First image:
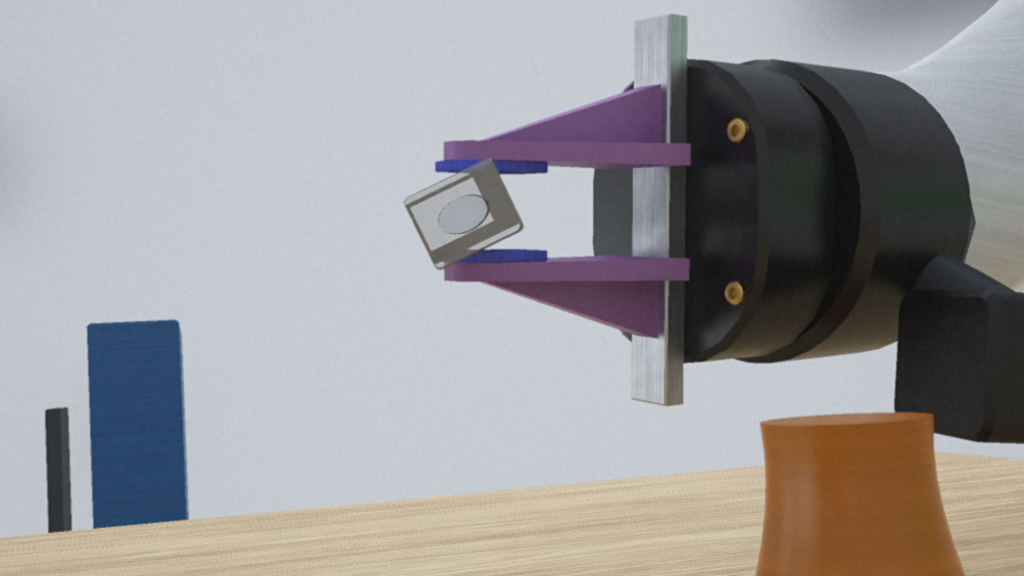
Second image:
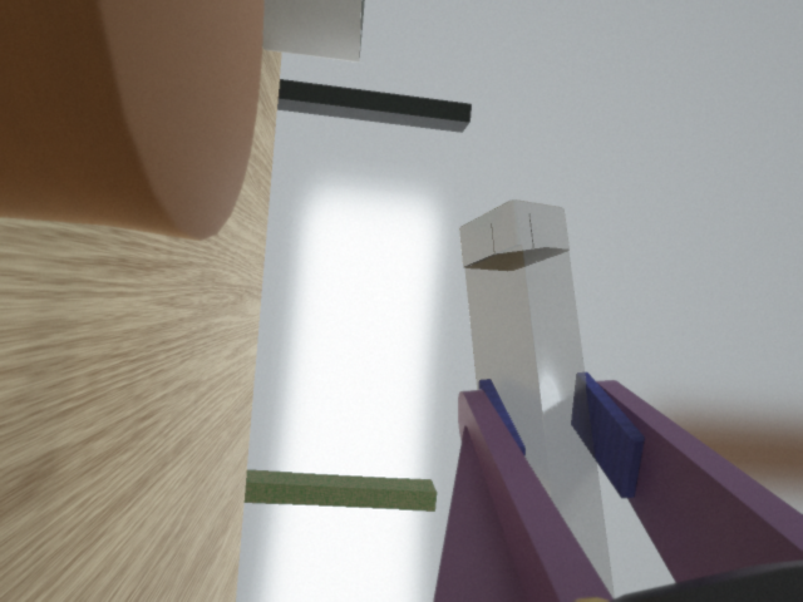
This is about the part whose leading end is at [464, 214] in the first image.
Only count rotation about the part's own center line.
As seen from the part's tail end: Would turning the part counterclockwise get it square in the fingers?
yes
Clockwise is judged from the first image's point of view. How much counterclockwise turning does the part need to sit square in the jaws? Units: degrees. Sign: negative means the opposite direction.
-26
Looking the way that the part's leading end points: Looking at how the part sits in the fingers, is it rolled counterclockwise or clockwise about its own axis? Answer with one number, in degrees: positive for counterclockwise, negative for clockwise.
-26
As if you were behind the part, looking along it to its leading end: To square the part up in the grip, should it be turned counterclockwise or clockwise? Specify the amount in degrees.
26° counterclockwise
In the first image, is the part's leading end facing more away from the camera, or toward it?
toward
